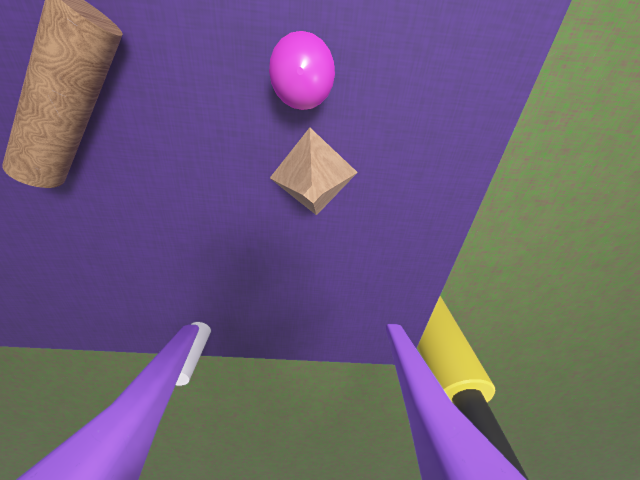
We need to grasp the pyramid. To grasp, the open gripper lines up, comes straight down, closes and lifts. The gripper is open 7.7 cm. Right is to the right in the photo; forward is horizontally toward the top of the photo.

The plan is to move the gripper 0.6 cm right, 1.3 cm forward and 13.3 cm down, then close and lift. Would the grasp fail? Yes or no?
Yes

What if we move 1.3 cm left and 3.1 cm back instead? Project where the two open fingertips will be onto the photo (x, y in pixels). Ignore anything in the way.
[187, 372] and [350, 371]

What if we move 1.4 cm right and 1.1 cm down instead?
[240, 307] and [412, 307]

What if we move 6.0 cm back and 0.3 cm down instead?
[228, 397] and [369, 397]

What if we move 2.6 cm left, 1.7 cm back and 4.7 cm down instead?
[193, 284] and [320, 284]
